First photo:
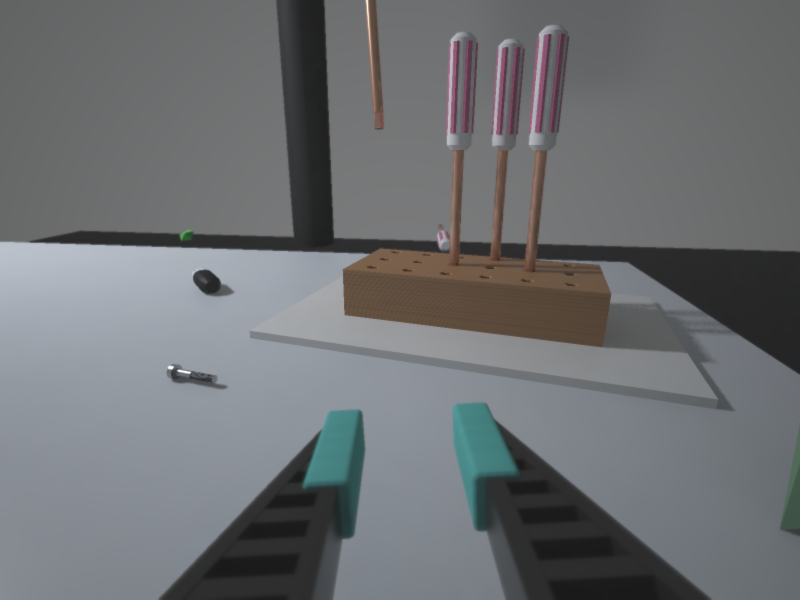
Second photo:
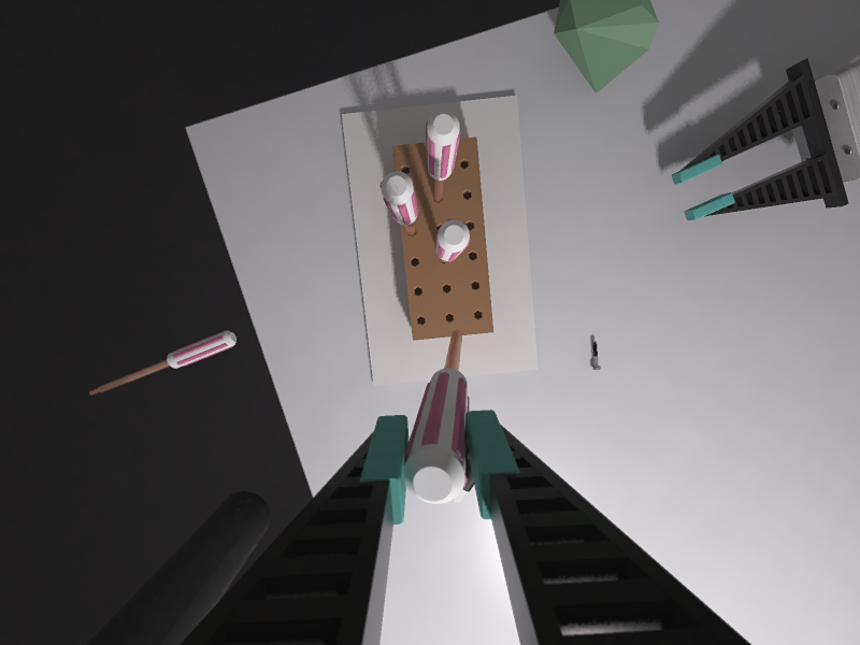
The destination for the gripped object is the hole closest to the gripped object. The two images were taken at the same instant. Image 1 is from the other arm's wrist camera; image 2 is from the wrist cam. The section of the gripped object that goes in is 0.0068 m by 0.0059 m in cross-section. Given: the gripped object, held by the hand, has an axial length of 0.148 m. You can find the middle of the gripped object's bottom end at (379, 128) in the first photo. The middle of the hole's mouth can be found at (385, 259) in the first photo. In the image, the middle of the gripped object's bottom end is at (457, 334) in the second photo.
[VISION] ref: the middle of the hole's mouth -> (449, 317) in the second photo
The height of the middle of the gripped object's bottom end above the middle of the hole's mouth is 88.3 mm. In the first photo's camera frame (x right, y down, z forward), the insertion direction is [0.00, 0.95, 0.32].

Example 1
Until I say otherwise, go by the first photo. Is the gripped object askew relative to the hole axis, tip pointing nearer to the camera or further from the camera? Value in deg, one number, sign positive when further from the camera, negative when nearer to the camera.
-9
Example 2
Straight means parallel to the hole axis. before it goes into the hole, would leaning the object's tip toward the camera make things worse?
yes
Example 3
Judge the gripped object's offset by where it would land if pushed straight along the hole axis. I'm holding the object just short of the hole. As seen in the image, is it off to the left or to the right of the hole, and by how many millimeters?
To the left, 3.2 mm
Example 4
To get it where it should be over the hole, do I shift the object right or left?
right
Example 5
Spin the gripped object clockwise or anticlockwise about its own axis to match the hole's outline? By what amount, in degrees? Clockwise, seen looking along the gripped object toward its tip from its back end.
Unclear from this view: somewhere between 19° clockwise and 13° anticlockwise. I'd look again from closer, or from another side.
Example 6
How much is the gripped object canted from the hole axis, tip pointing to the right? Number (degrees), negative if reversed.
4
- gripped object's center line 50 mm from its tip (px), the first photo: (373, 47)
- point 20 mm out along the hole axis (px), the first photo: (385, 231)
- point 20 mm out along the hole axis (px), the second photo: (450, 319)
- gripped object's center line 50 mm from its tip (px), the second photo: (453, 358)
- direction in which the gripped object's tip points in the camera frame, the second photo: [0.11, -0.21, 0.97]
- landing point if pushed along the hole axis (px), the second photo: (450, 321)
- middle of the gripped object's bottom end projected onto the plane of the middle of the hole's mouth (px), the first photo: (380, 258)
